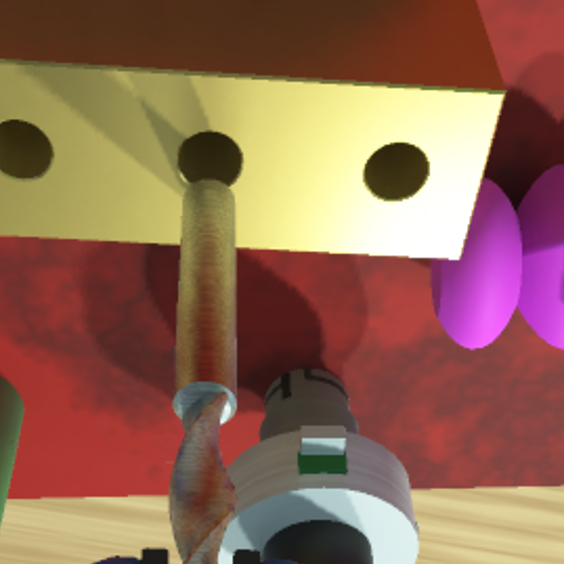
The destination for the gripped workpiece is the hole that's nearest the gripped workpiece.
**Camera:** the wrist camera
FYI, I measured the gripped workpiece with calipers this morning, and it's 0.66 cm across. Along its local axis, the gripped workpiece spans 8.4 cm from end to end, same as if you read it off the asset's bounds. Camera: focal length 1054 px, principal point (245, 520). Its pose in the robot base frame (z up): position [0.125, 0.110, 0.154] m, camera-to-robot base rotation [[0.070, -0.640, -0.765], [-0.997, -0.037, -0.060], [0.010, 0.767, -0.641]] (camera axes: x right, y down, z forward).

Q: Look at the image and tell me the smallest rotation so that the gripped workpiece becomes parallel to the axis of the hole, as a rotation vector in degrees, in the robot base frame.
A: [0, 0, 0]

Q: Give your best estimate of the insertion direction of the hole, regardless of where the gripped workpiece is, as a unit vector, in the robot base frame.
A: [0.00, 0.00, -1.00]

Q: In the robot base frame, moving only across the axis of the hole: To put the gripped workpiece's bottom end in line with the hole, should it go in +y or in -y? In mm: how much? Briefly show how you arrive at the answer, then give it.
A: Move right ≈ 0.0 mm, along [0.03, -1.00, 0.00]
Move away from the camera ≈ -3.8 mm, along [-1.00, -0.03, 0.00]
y: 0.0 × -1.0 + -3.8 × -0.03 = 0.1 mm
=> +y, 0.1 mm

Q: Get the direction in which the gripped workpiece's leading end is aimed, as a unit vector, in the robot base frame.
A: [0.00, 0.00, -1.00]

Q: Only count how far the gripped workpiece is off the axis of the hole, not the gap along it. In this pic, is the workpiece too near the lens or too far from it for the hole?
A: Too far

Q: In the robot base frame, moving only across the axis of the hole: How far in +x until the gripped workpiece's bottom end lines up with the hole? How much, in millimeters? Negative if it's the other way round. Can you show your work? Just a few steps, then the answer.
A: Move right ≈ 0.0 mm, along [0.03, -1.00, 0.00]
Move away from the camera ≈ -3.8 mm, along [-1.00, -0.03, 0.00]
x: 0.0 × 0.03 + -3.8 × -1.0 = 3.8 mm
=> 3.8

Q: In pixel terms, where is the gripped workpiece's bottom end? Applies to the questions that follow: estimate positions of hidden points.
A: (209, 199)

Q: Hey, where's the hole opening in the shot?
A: (209, 162)

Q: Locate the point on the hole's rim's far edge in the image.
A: (209, 190)

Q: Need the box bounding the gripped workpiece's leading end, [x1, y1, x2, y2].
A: [188, 180, 230, 217]

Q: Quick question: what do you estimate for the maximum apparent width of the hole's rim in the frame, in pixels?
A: 64 px

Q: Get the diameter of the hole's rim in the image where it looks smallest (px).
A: 57 px

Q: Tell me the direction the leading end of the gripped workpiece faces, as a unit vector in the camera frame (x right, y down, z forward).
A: [-0.01, -0.77, 0.64]

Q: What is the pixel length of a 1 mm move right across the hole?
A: 8.1

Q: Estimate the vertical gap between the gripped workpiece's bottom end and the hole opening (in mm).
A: 2.3 mm

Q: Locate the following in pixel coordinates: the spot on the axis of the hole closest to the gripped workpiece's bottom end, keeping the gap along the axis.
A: (209, 172)

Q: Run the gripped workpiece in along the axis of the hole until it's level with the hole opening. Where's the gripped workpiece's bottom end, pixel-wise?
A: (209, 189)
